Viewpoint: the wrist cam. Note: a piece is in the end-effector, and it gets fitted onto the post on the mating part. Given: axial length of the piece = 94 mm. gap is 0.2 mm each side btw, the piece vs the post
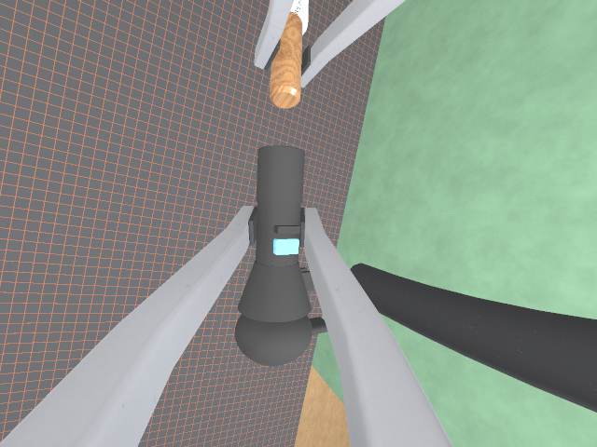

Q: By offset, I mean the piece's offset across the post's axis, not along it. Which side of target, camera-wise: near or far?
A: Near.

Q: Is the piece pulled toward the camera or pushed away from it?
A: pulled

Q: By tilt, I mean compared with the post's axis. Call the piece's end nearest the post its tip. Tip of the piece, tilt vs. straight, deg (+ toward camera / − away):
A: 17°

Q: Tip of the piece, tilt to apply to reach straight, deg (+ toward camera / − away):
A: -17°

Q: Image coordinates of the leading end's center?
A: x=281, y=151

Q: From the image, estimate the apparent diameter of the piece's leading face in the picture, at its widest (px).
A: 47

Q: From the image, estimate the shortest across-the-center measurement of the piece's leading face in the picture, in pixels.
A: 10

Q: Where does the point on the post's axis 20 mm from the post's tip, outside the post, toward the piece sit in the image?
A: x=283, y=134

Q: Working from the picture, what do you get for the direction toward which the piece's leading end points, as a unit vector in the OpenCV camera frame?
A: [0.05, -1.00, -0.07]

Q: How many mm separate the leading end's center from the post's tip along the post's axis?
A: 35.2 mm

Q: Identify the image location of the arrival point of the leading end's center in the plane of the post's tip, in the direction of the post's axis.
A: x=284, y=84
